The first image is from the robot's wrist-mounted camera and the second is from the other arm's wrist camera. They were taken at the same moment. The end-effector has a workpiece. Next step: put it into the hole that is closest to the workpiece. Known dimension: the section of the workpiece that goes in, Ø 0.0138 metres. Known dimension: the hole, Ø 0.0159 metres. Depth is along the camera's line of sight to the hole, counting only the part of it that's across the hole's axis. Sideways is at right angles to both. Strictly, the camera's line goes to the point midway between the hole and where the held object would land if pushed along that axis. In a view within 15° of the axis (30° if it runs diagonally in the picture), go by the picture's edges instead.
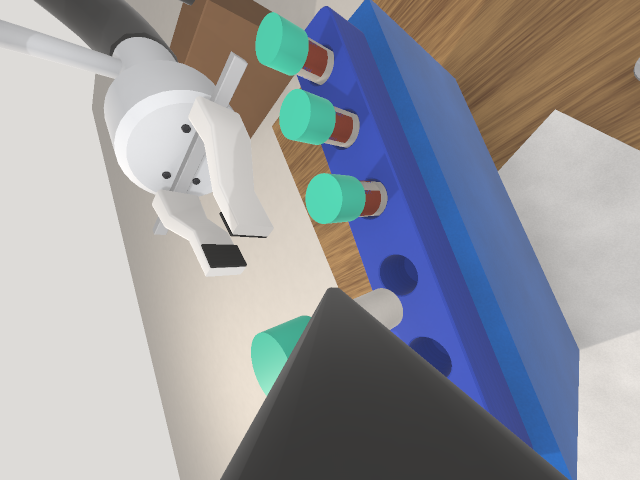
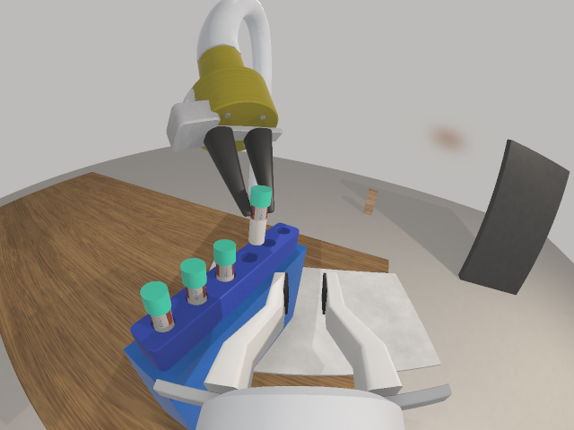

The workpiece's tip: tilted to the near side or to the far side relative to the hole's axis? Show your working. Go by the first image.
Tip at (386, 306)
30 mm back along its center line: (327, 338)
If it were straight, that would be at (329, 338)
The difference has a component of 1.9 px to the far side
At about 2.44 px/mm, that's 1.9 / 2.44 = 0.8 mm
Its back end leans asin(0.8 / 30) = 2° that way, so its tip points to the near side
Answer: near side
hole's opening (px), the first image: (397, 275)
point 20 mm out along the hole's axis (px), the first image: (368, 287)
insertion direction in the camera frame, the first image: [0.69, -0.11, 0.72]
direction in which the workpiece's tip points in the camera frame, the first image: [0.71, -0.12, 0.70]
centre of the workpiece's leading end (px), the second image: (256, 241)
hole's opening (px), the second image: (248, 256)
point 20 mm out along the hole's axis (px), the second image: (249, 237)
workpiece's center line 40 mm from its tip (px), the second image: (260, 199)
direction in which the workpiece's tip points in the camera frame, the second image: [-0.14, 0.88, 0.45]
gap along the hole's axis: 11.9 mm
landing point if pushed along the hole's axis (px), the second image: (255, 253)
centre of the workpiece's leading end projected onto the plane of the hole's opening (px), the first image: (402, 297)
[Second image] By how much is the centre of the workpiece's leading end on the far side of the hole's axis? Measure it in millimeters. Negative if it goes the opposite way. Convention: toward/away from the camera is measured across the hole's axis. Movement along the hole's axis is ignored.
+6.6
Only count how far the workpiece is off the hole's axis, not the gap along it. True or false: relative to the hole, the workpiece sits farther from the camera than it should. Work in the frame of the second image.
True
